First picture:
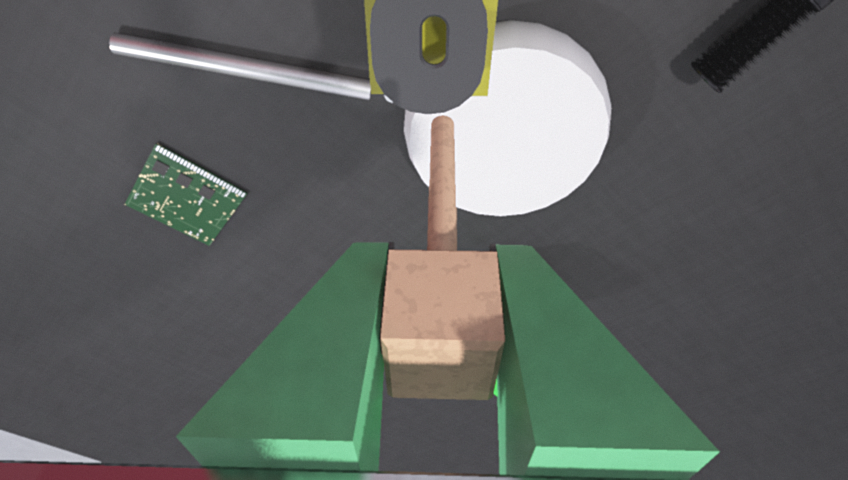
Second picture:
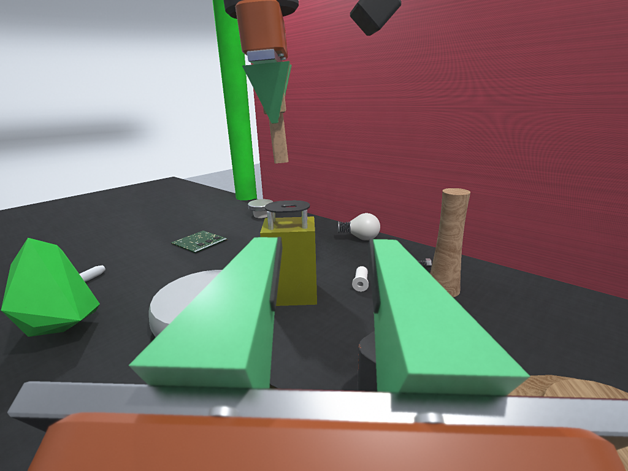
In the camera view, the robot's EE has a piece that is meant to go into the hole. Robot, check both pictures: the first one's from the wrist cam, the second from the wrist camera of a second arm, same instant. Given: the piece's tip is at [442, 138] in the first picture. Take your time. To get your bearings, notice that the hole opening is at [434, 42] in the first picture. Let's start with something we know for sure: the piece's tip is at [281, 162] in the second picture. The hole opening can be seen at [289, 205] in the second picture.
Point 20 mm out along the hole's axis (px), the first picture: [432, 76]
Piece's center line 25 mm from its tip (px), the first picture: [441, 214]
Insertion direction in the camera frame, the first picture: [0.04, -0.70, 0.71]
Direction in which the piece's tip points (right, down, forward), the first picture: [0.03, -0.74, 0.67]
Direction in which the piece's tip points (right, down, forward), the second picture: [0.09, 0.91, 0.40]
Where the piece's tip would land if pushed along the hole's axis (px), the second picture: [284, 207]
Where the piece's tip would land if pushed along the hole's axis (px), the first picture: [444, 57]
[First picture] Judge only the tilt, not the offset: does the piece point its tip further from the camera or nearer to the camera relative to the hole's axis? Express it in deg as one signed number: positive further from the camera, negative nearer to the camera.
-3.2
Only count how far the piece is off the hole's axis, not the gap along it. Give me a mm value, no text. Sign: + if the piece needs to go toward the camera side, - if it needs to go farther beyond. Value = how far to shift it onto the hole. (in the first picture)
4.3
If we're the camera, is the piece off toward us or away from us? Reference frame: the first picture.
away from us
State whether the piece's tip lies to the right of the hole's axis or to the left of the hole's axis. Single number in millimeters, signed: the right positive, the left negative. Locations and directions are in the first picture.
3.0
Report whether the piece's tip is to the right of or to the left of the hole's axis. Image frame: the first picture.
Right
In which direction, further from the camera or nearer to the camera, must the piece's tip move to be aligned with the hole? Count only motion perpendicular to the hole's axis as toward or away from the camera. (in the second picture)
Further
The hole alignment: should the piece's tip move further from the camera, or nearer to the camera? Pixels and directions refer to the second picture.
Further
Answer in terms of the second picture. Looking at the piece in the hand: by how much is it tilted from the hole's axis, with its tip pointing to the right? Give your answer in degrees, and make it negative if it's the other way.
3.2
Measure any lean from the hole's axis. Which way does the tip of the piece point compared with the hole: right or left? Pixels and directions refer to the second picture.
Right
